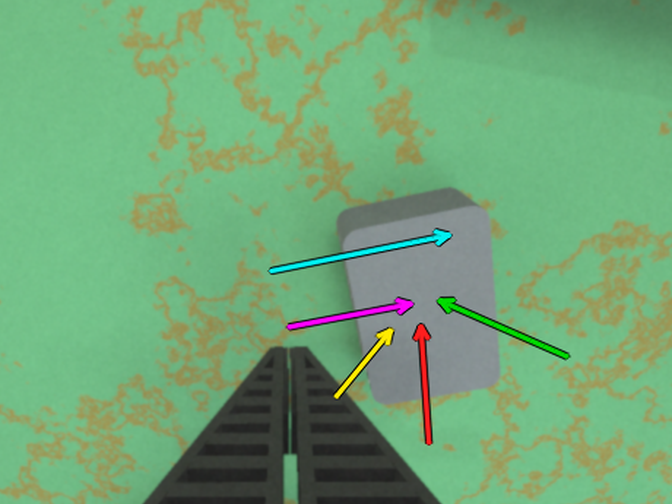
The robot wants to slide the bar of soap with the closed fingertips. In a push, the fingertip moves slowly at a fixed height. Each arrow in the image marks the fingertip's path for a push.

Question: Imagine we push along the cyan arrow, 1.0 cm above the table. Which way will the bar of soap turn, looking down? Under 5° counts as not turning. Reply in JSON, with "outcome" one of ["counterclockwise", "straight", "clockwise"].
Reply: {"outcome": "clockwise"}
